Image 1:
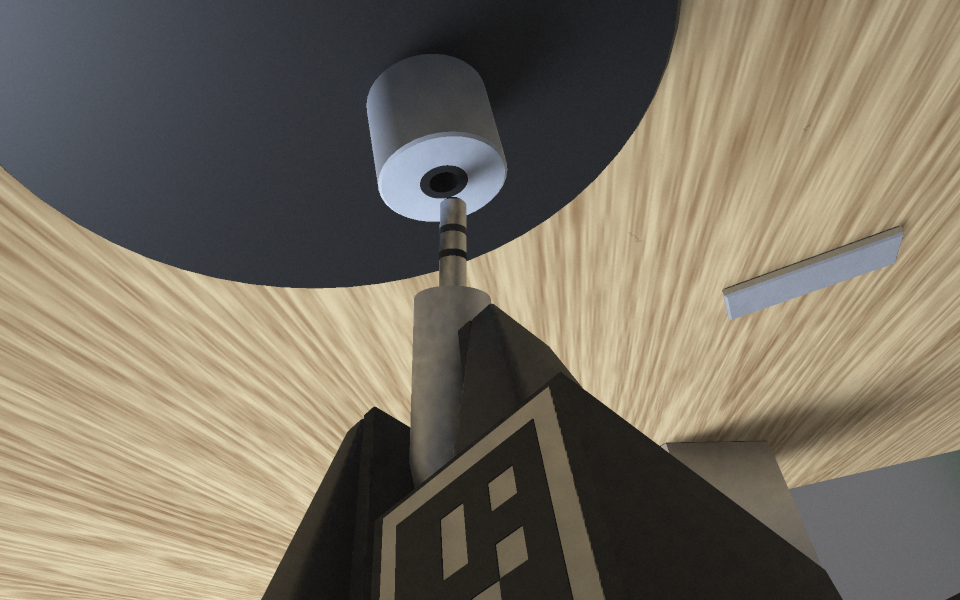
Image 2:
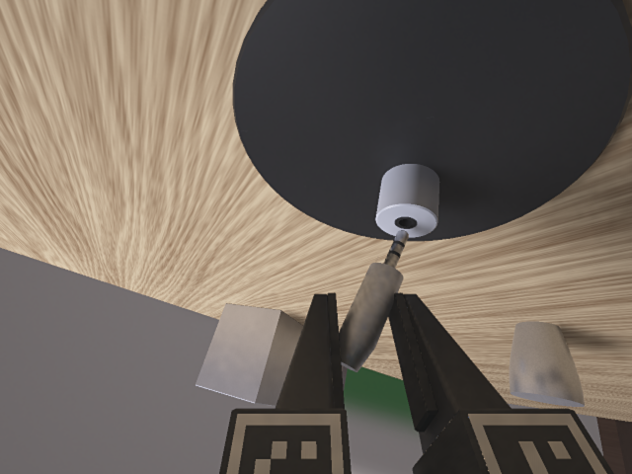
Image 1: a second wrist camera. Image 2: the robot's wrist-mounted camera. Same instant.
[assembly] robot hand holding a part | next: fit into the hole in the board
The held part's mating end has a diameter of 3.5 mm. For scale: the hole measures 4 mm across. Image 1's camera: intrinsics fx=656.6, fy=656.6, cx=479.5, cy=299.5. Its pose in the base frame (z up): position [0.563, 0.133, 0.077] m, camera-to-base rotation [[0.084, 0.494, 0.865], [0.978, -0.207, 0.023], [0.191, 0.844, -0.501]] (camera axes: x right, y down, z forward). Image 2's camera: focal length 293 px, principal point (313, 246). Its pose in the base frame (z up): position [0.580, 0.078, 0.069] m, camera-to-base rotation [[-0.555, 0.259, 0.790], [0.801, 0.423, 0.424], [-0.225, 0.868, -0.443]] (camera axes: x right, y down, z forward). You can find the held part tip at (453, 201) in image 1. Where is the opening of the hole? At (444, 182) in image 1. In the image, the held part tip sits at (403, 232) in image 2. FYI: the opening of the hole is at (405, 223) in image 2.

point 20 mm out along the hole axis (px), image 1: (471, 309)
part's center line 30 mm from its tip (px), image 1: (451, 427)
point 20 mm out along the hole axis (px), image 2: (399, 285)
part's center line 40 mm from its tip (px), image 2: (347, 361)
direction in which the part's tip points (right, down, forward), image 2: [0.46, -0.80, 0.38]
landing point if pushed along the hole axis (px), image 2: (404, 225)
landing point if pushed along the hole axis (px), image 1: (449, 185)

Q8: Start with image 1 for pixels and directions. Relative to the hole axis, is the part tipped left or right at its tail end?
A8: left

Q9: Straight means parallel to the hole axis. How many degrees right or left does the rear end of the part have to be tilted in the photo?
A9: 11° right.

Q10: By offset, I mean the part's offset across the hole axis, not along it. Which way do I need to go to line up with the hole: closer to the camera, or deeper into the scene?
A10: Closer to the camera.

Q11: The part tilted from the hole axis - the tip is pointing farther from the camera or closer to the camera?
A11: closer

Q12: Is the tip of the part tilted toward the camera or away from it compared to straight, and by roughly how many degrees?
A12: Toward the camera, 9°
